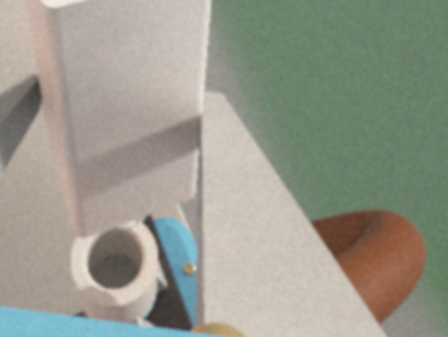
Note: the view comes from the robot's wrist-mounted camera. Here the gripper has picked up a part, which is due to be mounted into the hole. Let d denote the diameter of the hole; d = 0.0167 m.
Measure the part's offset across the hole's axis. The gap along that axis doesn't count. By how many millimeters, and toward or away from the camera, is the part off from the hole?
4.3 mm away from the camera.
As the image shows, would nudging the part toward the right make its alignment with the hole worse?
Yes
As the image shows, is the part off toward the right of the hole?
Yes
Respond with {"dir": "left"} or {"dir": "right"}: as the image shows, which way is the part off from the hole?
{"dir": "right"}
